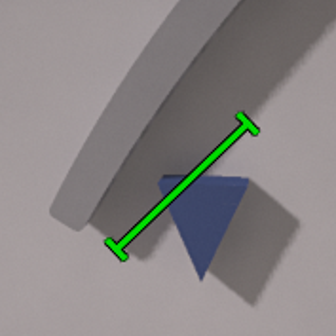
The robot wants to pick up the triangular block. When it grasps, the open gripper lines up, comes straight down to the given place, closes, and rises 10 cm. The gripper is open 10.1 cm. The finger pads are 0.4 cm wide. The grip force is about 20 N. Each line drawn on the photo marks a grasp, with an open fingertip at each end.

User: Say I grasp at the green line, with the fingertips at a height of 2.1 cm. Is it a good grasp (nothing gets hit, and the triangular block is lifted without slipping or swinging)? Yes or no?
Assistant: No
